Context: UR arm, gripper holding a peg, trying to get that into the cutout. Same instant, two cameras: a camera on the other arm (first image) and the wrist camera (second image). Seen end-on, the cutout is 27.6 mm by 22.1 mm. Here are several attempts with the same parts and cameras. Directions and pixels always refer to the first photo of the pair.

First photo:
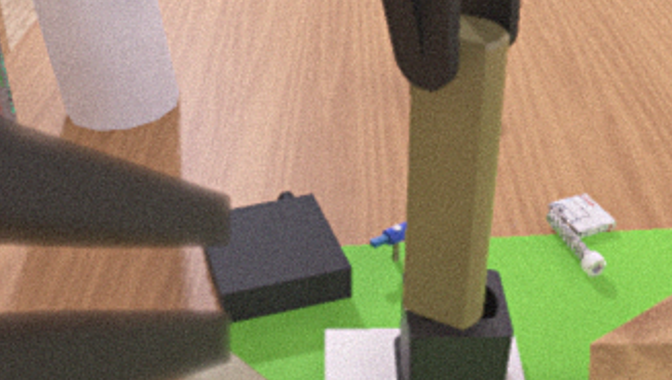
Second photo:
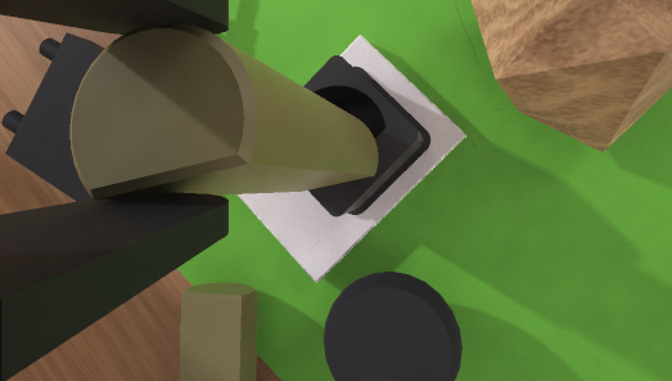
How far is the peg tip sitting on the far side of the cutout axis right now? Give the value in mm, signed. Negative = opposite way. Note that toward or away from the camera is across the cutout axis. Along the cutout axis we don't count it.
-4.7
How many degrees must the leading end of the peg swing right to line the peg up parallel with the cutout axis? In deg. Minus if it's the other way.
0
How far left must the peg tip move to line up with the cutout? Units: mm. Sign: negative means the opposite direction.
-4.2
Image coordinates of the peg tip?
x=442, y=309
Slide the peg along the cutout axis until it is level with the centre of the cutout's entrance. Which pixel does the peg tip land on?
x=442, y=310

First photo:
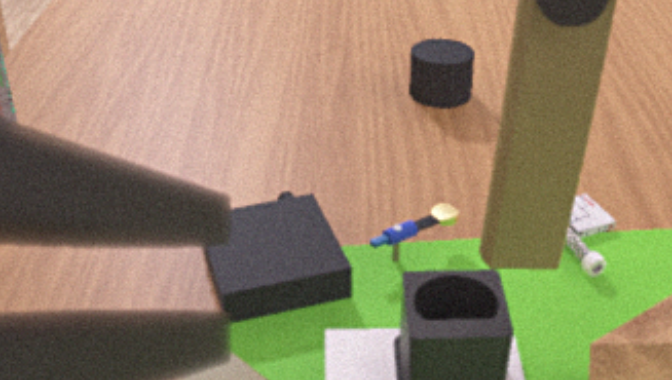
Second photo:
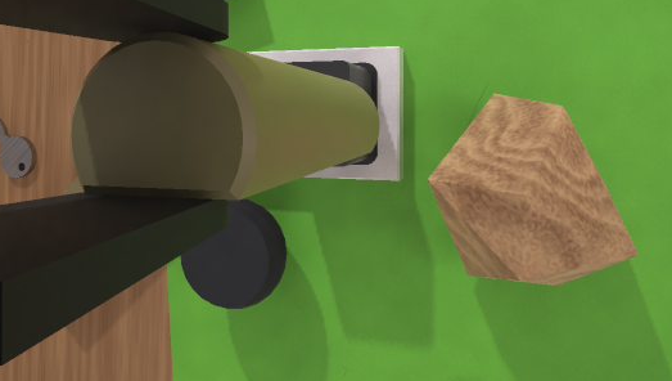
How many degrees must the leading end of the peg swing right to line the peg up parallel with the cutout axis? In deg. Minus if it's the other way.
3
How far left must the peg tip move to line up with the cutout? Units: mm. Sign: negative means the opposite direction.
17.9
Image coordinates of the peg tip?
x=519, y=257
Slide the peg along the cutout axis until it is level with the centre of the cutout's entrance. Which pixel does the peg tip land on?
x=511, y=307

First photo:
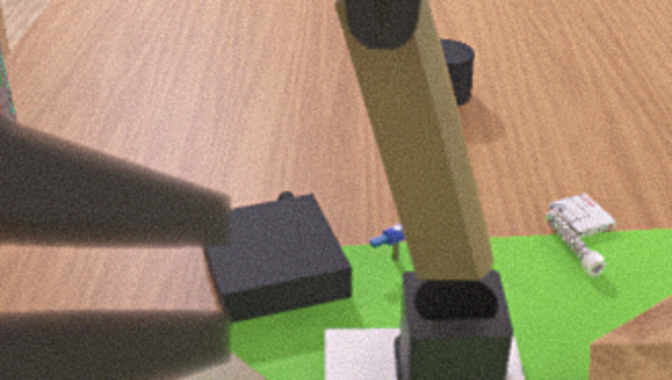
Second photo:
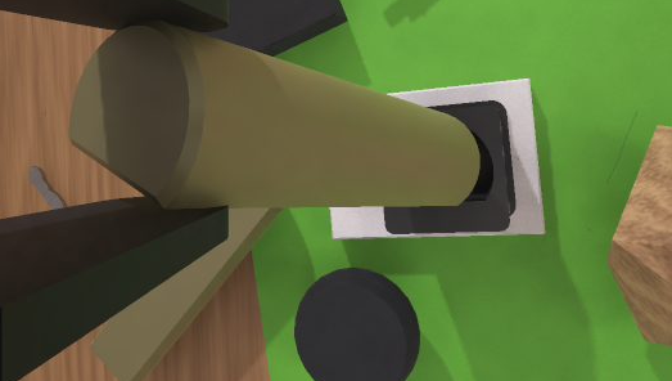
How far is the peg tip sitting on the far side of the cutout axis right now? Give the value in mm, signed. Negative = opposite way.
3.2
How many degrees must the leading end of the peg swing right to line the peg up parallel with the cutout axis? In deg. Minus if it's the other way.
-17
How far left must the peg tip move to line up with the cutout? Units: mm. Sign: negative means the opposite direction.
-1.1
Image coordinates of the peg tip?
x=455, y=269
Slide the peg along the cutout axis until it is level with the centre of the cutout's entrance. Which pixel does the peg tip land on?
x=453, y=295

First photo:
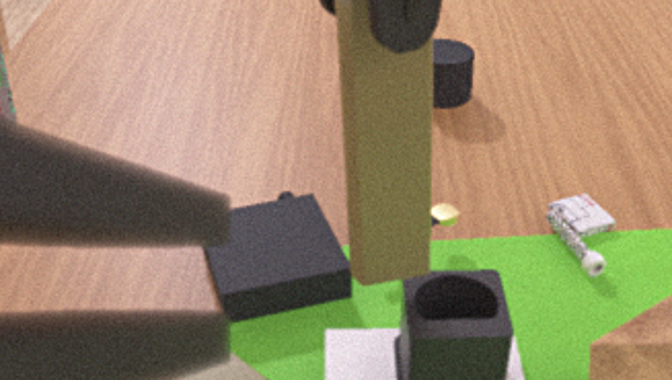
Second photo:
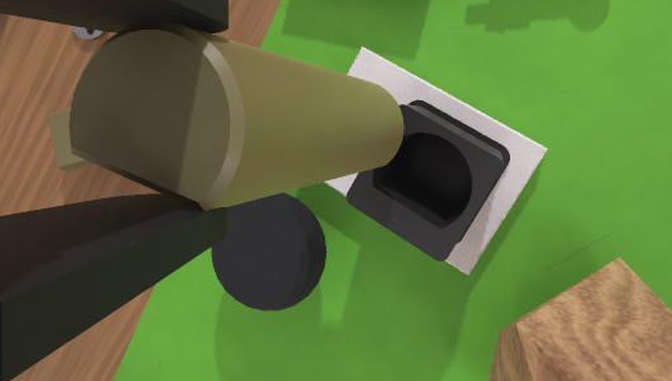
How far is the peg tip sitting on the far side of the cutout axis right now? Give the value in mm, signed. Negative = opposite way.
2.8
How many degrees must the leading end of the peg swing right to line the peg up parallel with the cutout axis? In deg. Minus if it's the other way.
-2
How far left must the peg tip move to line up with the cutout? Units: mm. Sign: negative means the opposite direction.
-21.6
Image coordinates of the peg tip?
x=390, y=269
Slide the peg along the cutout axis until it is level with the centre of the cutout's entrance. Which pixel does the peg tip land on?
x=389, y=292
